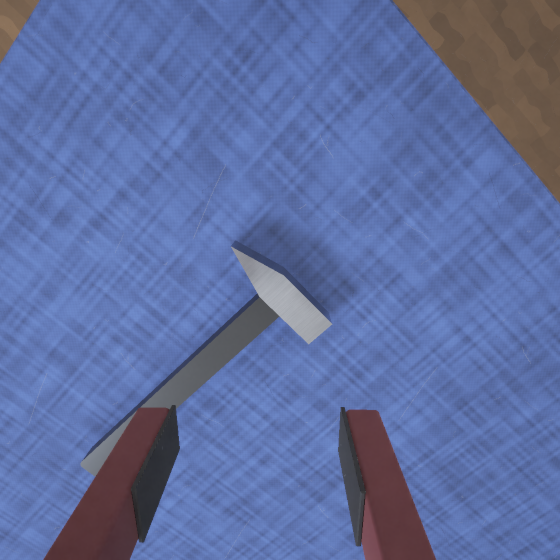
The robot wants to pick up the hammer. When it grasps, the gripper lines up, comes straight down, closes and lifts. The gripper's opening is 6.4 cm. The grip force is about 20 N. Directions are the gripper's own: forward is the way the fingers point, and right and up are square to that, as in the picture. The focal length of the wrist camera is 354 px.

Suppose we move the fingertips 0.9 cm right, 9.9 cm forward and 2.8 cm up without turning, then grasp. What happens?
It's held firmly, and lifts cleanly.
